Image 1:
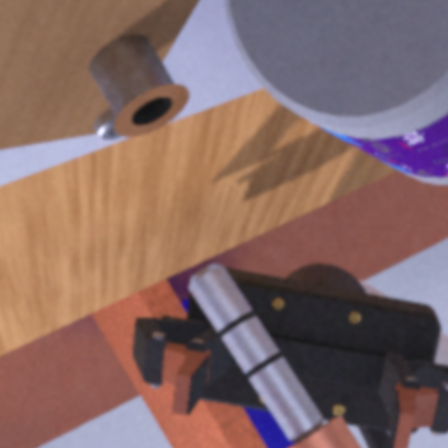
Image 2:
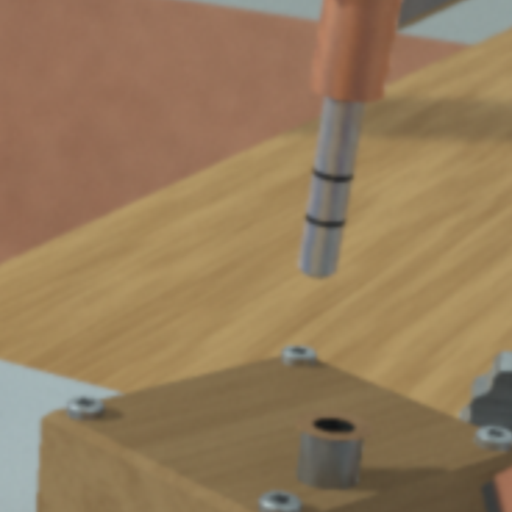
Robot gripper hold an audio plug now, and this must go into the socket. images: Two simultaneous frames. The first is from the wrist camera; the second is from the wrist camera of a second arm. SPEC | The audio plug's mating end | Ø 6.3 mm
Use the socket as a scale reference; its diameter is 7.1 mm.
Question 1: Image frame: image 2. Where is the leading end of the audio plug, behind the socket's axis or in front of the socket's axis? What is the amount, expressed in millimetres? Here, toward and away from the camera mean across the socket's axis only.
behind, 1 mm
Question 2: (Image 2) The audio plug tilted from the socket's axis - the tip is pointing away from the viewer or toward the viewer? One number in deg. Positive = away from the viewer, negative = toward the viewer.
5
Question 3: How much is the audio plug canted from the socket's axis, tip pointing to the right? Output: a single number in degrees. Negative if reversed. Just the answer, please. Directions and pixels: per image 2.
-2
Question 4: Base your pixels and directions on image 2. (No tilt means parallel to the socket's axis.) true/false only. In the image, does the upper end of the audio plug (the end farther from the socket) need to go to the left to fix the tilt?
true
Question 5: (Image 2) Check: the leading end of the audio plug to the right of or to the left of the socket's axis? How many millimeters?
left, 6 mm
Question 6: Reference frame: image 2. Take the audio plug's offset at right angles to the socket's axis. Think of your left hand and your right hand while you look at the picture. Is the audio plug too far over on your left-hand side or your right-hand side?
It's too far over on the left-hand side.
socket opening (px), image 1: x=152, y=111
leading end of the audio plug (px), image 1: x=202, y=272
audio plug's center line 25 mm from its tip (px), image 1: x=292, y=408
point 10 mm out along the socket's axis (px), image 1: x=185, y=167
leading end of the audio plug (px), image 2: x=316, y=273
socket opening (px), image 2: x=334, y=425
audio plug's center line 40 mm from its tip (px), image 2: x=358, y=24
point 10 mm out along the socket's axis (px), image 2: x=341, y=369
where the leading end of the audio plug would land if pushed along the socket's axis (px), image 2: x=298, y=420
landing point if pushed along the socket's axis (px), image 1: x=117, y=128
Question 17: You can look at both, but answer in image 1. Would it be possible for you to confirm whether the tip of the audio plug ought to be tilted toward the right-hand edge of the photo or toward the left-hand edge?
It ought to be tilted toward the right-hand edge.
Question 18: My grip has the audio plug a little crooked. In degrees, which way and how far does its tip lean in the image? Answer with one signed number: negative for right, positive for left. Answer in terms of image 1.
3°
